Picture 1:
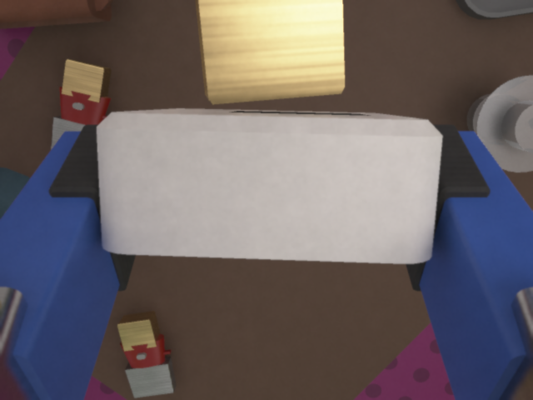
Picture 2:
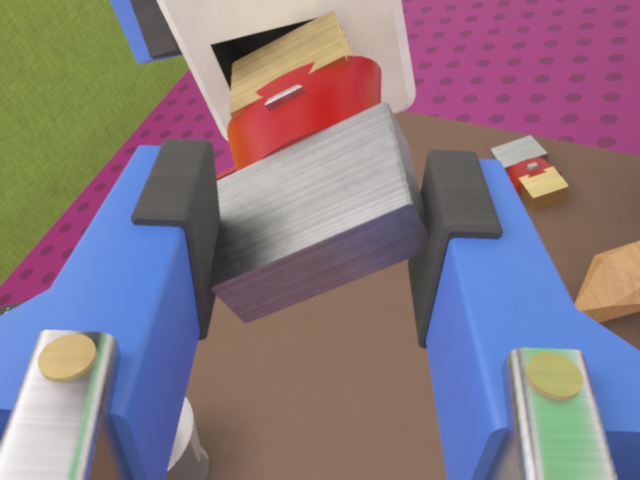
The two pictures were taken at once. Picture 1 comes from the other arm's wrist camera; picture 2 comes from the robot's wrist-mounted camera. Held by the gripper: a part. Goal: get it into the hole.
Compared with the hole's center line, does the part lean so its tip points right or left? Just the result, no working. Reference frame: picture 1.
right

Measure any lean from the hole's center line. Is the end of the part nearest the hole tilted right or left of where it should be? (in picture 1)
right

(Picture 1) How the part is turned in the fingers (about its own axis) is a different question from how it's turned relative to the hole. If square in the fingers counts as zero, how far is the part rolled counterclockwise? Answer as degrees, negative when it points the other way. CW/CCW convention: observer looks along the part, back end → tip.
29

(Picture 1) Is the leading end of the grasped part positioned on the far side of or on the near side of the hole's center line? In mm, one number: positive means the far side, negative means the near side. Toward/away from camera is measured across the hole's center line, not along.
0

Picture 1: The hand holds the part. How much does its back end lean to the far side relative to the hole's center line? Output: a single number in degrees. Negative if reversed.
-4

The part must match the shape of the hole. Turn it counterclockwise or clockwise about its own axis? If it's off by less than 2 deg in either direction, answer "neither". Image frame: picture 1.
clockwise

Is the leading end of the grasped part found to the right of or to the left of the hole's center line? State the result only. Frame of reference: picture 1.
left

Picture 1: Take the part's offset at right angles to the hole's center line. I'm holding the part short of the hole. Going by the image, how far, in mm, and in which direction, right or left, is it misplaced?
5 mm, left
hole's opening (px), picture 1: (298, 113)
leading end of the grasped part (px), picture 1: (271, 97)
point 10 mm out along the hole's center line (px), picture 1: (300, 53)
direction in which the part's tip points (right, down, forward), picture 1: [0.07, 0.96, 0.26]
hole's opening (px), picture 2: (274, 60)
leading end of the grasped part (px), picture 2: (297, 62)
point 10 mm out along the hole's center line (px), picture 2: (272, 88)
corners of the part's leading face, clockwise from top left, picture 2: (235, 61), (330, 10), (357, 64), (267, 109)
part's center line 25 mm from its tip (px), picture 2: (305, 129)
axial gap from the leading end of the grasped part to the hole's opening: 3 mm
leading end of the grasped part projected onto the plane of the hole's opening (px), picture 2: (297, 55)
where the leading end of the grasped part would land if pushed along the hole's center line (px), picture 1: (271, 112)

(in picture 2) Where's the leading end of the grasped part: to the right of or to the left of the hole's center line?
right
